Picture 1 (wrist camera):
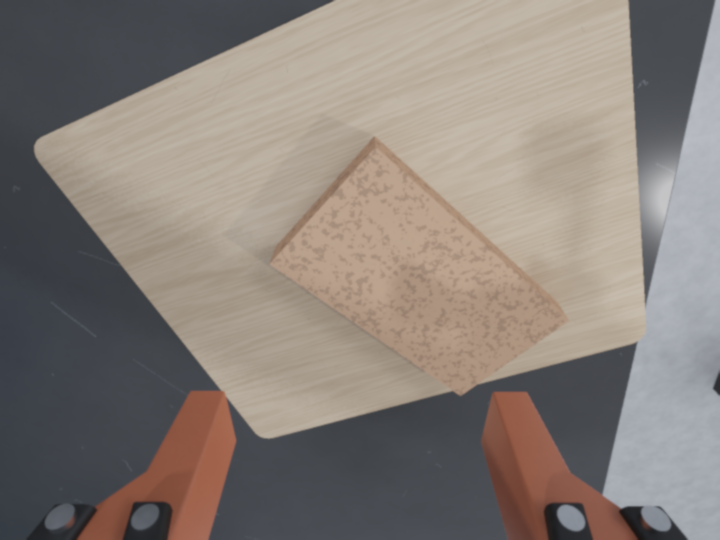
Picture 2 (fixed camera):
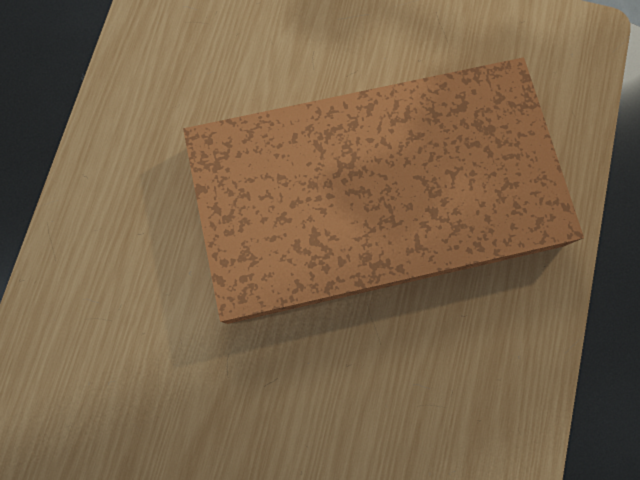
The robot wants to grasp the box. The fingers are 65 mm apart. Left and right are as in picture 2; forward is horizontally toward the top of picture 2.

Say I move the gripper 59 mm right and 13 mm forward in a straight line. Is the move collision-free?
Yes
